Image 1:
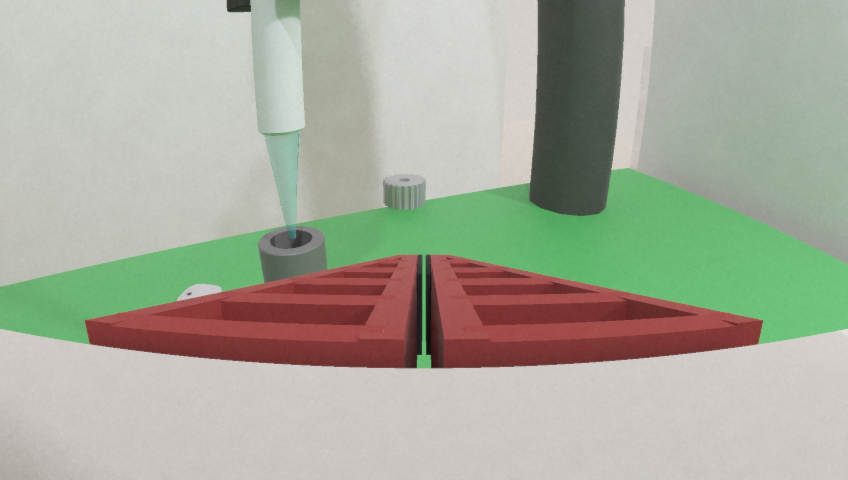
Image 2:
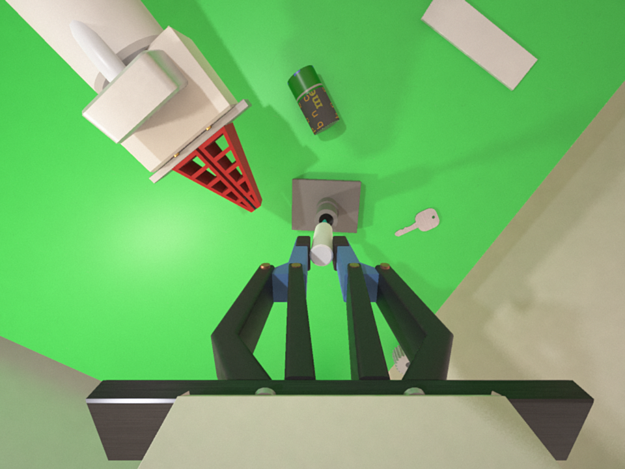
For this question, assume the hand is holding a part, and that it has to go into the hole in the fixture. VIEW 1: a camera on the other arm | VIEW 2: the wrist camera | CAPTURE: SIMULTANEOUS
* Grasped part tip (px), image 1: [292, 237]
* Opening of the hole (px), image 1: [291, 239]
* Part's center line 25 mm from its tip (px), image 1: [284, 165]
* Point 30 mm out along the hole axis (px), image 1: [281, 152]
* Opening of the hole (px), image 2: [326, 220]
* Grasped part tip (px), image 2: [324, 220]
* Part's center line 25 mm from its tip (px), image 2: [324, 227]
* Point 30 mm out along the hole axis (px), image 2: [325, 228]
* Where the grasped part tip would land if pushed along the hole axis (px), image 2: [324, 220]
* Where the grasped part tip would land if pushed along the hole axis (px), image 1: [293, 240]
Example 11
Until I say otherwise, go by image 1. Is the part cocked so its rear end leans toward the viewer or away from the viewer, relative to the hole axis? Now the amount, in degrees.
0.0 degrees
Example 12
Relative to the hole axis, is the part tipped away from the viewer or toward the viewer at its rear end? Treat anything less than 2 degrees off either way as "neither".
neither
